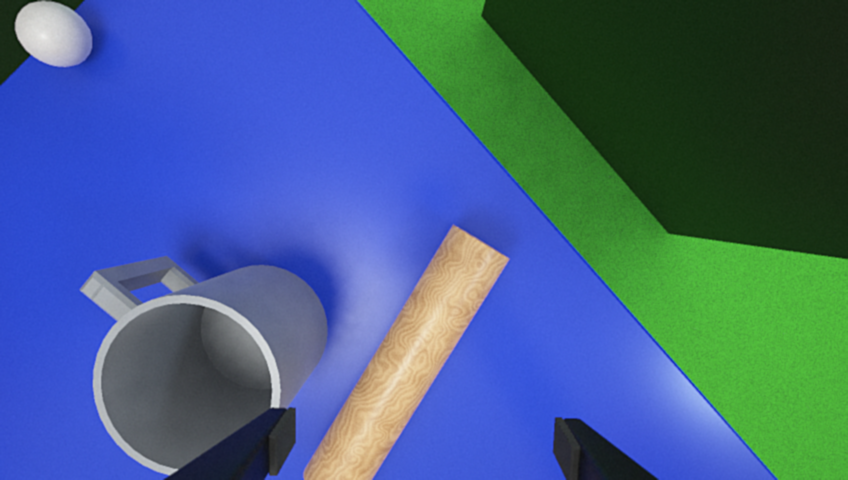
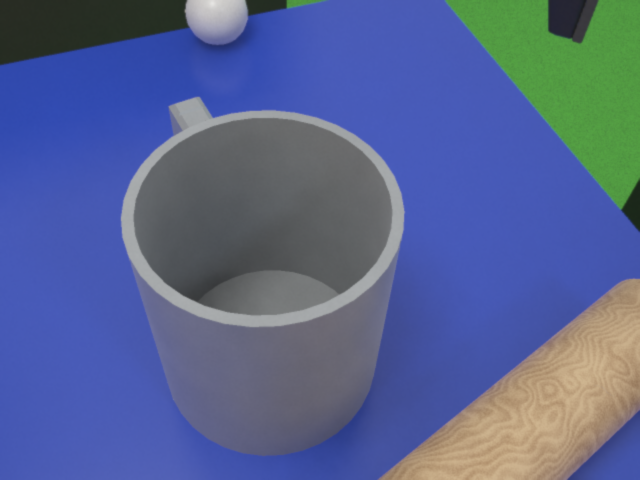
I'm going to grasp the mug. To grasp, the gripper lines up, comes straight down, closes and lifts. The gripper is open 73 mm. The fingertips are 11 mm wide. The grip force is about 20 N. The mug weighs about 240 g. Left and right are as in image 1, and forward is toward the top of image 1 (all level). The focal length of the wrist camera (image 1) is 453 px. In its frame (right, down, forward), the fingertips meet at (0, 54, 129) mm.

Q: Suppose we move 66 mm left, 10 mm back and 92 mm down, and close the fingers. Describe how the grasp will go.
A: It's held firmly, and lifts cleanly.

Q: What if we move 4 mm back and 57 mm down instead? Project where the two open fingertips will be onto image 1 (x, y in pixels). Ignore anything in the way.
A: (338, 366) and (516, 372)

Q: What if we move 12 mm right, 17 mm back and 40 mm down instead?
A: (360, 417) and (555, 424)

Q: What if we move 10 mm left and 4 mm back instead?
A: (262, 436) and (518, 445)

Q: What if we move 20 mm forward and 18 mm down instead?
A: (311, 336) and (538, 344)

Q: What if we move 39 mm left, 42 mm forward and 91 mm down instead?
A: (269, 246) and (422, 251)

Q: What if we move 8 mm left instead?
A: (267, 424) and (524, 433)

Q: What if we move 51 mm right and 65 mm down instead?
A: (461, 350) and (633, 356)
